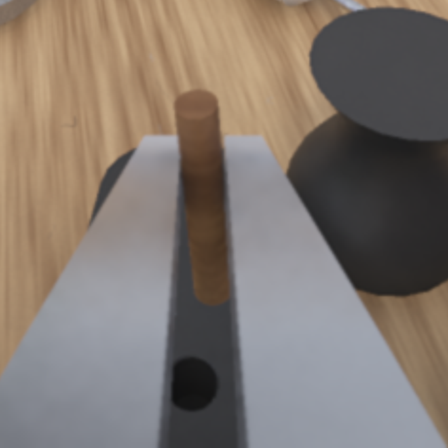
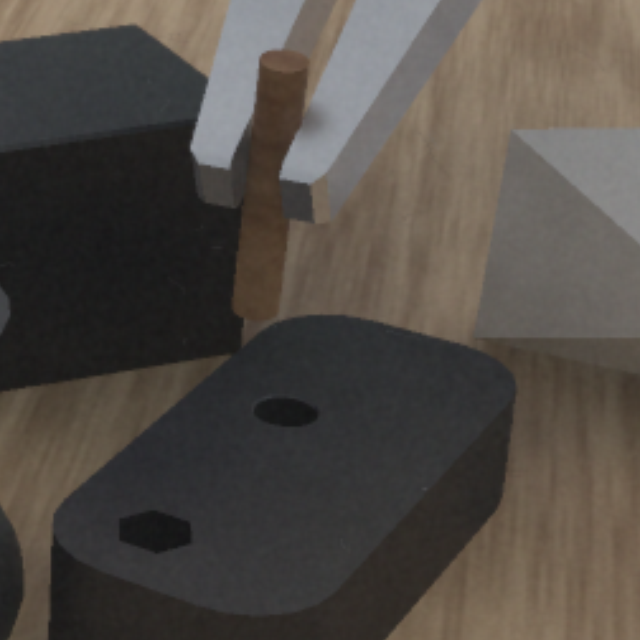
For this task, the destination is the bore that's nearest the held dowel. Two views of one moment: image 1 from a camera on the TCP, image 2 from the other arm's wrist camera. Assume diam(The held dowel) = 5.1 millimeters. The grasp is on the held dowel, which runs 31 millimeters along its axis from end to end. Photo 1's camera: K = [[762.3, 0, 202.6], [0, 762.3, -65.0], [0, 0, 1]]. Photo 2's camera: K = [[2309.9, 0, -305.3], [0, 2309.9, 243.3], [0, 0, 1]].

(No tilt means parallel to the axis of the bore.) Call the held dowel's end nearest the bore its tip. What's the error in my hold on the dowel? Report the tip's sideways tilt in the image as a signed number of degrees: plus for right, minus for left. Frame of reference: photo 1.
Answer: 4.0°
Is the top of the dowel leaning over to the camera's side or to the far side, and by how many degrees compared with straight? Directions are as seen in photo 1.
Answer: To the far side, 6.1 degrees.
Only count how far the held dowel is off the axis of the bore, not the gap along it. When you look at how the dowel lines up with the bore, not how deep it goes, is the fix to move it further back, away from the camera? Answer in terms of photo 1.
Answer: No
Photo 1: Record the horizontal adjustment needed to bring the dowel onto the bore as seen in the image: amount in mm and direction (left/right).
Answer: 2.9 mm left
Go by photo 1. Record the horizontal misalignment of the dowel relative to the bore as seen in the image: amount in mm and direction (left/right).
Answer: 2.9 mm right
